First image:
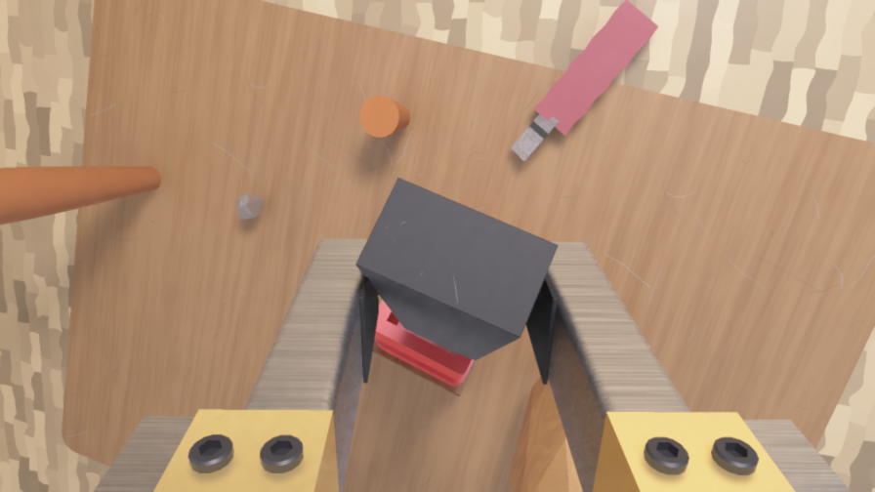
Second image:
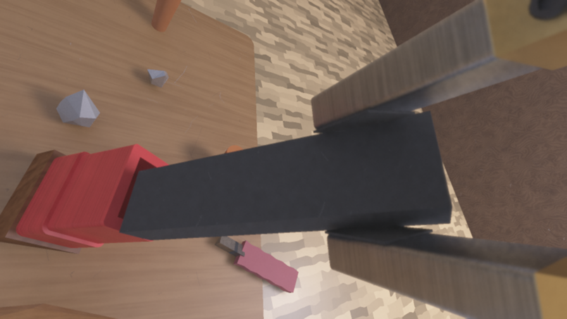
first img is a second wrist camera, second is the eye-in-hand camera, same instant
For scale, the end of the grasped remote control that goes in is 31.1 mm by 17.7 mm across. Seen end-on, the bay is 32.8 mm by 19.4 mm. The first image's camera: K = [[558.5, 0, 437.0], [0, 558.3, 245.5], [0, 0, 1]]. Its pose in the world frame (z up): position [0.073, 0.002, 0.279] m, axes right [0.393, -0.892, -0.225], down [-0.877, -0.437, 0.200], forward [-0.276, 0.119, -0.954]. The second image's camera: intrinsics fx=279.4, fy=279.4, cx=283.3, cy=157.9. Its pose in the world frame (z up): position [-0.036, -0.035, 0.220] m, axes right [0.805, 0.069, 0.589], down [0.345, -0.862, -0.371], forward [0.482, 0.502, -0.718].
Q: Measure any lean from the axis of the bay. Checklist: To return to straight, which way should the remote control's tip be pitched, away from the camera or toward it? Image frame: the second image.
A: The tip should be pitched 3° toward the camera.
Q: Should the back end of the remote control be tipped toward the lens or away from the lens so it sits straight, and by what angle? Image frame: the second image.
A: Away from the lens, 3°
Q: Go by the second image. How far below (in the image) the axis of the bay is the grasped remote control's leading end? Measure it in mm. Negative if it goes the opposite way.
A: 6.7
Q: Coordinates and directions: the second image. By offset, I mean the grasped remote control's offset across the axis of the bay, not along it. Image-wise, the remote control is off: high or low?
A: Low
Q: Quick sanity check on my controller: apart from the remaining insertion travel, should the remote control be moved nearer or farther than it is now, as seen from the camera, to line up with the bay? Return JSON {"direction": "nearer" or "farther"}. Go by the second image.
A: {"direction": "farther"}
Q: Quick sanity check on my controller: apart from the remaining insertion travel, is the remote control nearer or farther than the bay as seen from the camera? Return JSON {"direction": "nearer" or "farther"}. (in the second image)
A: {"direction": "nearer"}
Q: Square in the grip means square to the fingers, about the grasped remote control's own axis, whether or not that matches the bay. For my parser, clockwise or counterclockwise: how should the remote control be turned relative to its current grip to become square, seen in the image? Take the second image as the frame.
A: counterclockwise
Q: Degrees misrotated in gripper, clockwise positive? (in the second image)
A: +24°
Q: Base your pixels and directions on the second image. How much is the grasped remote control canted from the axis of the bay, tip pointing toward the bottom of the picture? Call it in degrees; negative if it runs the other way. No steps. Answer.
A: 1
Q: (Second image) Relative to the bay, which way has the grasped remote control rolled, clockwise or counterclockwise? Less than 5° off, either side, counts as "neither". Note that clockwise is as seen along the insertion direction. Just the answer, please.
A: neither
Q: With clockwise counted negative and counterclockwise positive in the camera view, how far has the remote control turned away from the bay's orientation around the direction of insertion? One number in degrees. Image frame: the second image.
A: +3°
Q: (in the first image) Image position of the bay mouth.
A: (432,317)
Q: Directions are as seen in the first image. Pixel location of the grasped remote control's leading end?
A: (448,324)
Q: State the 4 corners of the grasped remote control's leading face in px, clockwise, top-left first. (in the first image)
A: (423,289), (492,320), (475,360), (405,329)
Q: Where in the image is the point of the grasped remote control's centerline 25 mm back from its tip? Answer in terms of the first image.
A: (449,318)
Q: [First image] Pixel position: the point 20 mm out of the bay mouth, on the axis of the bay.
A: (432,309)
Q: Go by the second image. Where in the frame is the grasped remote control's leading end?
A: (144,205)
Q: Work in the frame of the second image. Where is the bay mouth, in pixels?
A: (144,192)
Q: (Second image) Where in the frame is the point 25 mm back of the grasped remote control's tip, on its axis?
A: (180,201)
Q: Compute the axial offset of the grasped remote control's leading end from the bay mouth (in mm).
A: 3.1
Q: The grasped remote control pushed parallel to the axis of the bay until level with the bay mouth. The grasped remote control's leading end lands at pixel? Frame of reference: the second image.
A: (139,206)
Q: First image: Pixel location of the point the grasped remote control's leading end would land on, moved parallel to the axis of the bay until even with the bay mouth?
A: (448,326)
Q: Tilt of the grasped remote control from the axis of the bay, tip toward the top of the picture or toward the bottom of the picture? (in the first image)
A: Up
